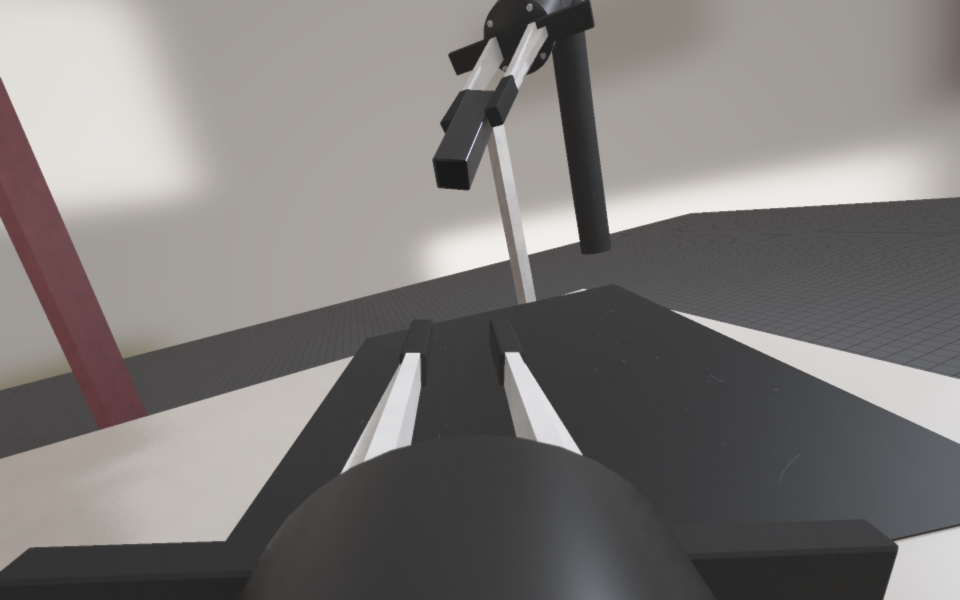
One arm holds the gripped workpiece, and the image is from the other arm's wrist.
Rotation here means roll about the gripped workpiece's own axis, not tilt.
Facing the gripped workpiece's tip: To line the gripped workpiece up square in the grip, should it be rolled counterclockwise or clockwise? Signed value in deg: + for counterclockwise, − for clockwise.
20
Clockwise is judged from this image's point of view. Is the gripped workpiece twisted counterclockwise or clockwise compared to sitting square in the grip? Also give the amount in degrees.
20° clockwise
